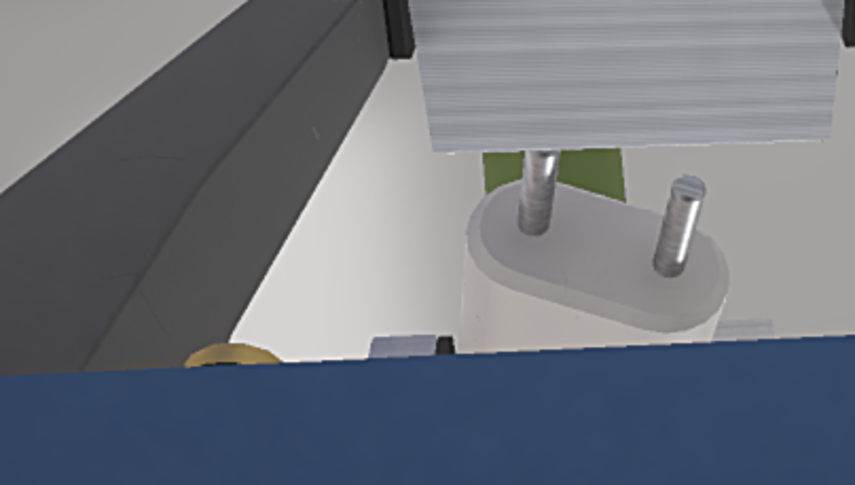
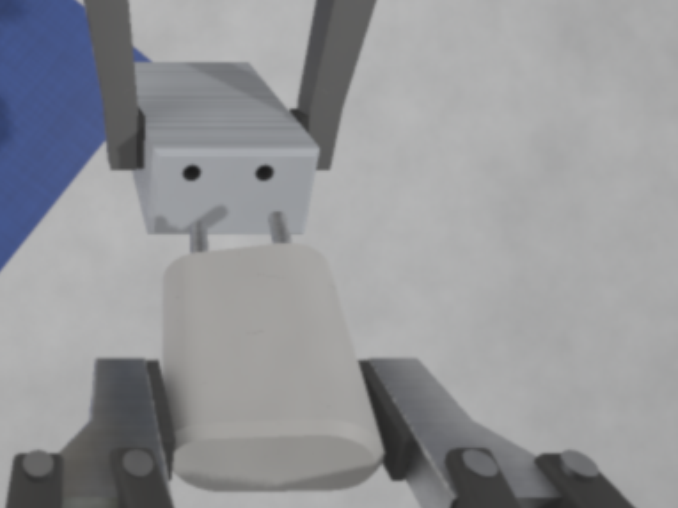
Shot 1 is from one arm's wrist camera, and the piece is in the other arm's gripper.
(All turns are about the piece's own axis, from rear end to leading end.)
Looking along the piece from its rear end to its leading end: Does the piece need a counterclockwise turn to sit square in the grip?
No
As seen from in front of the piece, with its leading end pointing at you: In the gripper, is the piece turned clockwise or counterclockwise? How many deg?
17 deg clockwise
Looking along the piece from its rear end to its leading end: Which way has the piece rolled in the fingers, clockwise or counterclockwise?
Counterclockwise
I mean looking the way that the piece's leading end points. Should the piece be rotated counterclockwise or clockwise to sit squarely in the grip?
Clockwise
